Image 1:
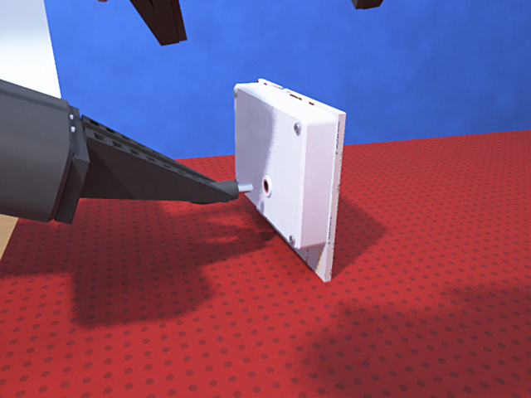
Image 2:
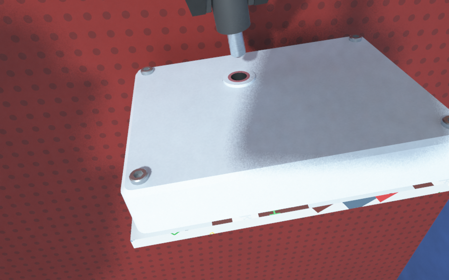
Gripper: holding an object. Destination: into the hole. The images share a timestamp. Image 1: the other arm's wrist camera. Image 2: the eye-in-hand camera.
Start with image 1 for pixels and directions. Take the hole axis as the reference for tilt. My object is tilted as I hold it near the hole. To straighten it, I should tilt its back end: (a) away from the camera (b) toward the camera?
a

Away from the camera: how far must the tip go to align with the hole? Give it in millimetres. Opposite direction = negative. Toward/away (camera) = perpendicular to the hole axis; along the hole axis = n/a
0
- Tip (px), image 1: (251, 187)
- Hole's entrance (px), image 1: (266, 186)
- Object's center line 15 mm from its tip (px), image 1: (228, 190)
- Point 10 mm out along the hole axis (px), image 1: (250, 188)
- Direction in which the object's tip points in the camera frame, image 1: [0.88, -0.15, 0.46]
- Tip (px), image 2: (238, 55)
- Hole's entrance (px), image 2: (238, 76)
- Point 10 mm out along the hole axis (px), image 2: (236, 52)
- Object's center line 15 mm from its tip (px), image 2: (231, 15)
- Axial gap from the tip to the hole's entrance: 9 mm
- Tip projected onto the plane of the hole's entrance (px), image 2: (240, 76)
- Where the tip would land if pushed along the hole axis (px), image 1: (265, 185)
